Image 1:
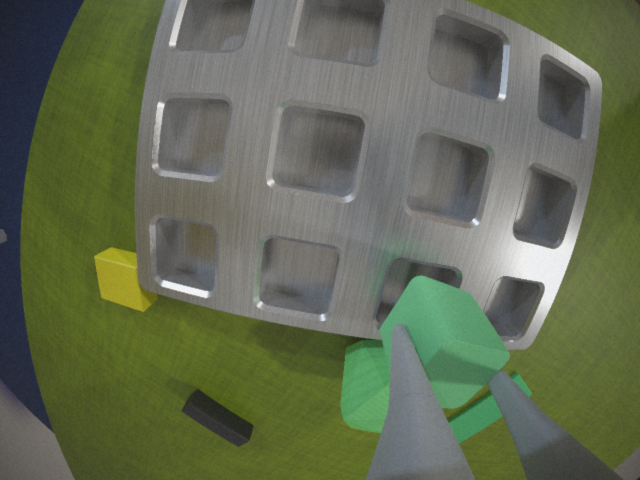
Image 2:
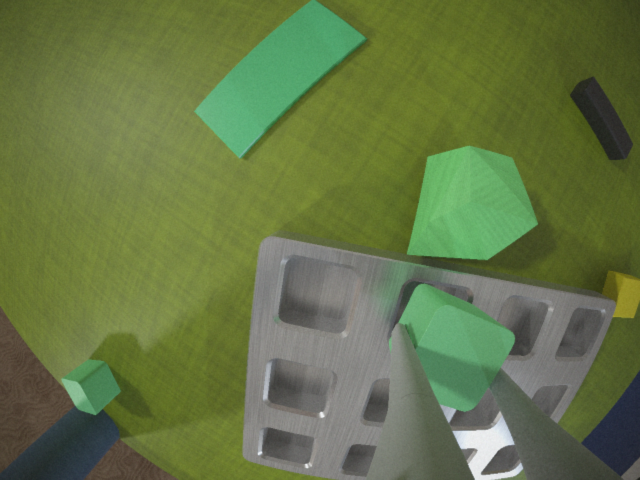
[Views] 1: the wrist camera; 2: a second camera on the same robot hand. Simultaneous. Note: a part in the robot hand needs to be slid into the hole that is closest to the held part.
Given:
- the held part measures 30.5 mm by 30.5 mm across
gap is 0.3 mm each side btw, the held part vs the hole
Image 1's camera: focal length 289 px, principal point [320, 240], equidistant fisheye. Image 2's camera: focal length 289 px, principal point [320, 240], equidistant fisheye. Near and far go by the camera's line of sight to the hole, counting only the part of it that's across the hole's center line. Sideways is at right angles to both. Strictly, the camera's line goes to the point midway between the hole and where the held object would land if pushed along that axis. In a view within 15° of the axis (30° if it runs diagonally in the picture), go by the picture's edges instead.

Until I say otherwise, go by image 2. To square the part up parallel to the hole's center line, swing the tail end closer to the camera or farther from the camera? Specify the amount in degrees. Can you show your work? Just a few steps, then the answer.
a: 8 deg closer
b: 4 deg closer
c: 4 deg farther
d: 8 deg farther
If it were straight, the part would be seen about 32° from end-on
It's seen about 24° from end-on
Its tail end leans 32 - 24 = 8° closer to the camera, so its leading end points farther from the camera
So: d
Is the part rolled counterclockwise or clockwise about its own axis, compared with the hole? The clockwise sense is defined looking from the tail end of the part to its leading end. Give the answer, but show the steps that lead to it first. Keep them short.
Across its leading end, its midline runs from [417, 359] to [451, 294]
Matched to the hole, that would run from [424, 361] to [444, 292]
So it's rolled about 12° clockwise
So: clockwise
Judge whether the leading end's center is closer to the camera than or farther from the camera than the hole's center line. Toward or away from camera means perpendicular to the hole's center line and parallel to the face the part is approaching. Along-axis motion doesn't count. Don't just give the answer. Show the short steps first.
Image 2: leading end at [434, 328], hole at [431, 319]
Image 1: leading end at [427, 314], hole at [417, 300]
Let g be the gap along the axis, d the offset away from image 2's camera, and s the offset to the right in image 2
s ≈ -0.6 mm
In image 2 it looks 3.9 mm out along the axis: 0.51 g + 0.86 d = 3.9
In image 1 it looks 6.9 mm out along the axis: 0.54 g - 0.84 d + 0.05 s = 6.9
Solving: g = 10.3 mm, d = -1.6 mm
So: closer
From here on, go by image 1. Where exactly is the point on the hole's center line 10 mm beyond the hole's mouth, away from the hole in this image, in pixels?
[423, 312]
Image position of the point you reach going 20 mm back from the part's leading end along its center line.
[442, 350]
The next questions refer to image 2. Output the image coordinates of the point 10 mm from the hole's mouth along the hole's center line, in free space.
[437, 329]
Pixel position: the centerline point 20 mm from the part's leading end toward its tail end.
[447, 346]
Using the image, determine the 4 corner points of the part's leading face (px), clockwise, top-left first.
[418, 280], [480, 307], [447, 370], [385, 347]
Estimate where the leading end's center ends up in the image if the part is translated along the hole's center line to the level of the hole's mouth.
[428, 317]
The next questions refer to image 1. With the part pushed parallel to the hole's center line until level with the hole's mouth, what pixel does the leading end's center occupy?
[420, 301]
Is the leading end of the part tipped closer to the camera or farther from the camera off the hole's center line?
closer
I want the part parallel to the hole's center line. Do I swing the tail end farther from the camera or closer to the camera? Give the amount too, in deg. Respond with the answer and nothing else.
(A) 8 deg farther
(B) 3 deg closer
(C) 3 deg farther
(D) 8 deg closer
D
